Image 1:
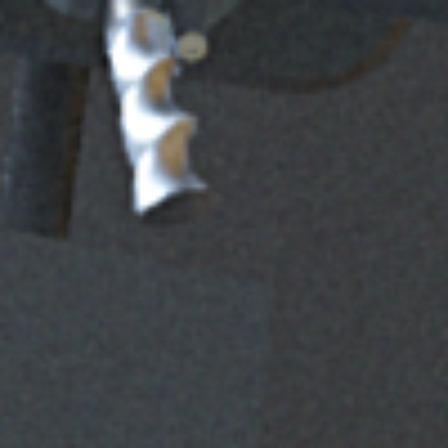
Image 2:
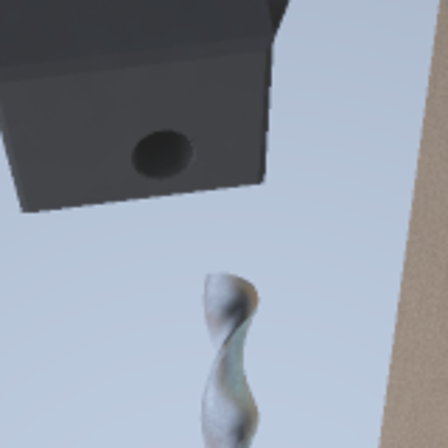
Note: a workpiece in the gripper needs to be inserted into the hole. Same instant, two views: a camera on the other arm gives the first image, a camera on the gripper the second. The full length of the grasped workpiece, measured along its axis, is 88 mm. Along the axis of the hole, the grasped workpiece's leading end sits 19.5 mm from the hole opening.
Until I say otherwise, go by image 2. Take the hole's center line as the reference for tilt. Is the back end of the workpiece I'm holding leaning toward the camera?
Yes.

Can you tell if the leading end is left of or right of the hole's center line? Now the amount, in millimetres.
6.1 mm right

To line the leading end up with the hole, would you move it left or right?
Left

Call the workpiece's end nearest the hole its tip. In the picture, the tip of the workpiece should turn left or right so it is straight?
left

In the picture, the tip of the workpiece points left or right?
right

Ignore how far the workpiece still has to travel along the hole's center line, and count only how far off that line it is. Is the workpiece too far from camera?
Yes
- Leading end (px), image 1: x=179, y=207
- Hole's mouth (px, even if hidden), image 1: x=73, y=331
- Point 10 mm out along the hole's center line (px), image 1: x=89, y=272
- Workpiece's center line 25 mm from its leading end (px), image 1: x=157, y=113
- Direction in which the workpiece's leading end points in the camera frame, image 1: [-0.03, 0.55, -0.84]
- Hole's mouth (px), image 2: x=163, y=155
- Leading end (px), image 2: x=231, y=283
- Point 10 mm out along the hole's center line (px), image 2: x=173, y=216
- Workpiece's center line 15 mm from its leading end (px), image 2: x=230, y=374
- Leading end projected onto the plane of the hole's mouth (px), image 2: x=209, y=167
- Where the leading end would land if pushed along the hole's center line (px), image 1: x=156, y=315

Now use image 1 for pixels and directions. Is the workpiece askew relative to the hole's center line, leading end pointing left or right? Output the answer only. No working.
Right

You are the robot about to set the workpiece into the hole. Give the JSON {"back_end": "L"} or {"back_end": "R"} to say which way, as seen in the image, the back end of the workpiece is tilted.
{"back_end": "L"}

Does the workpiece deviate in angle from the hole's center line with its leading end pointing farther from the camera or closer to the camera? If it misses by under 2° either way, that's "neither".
Closer

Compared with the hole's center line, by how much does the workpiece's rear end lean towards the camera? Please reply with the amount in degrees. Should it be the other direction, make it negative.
-6
